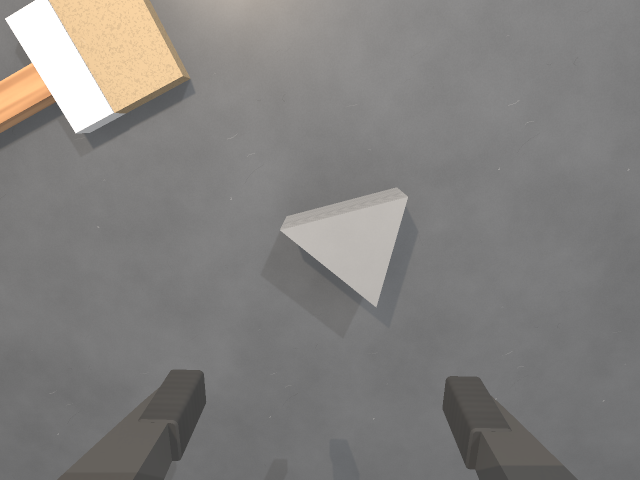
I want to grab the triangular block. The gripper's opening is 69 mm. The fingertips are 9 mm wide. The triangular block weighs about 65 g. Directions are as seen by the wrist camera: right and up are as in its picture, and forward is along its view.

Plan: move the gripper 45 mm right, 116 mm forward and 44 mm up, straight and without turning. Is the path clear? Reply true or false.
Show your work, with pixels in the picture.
Path of the gripper's tip: (323, 390) to (397, 238)
Height above the table: 141 mm to 17 mm
After 113 mm, a finger hits the triangular block at (325, 258).
Answer: false

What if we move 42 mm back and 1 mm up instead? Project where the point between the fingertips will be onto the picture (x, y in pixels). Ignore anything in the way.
(326, 475)

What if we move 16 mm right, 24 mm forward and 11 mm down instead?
(369, 395)
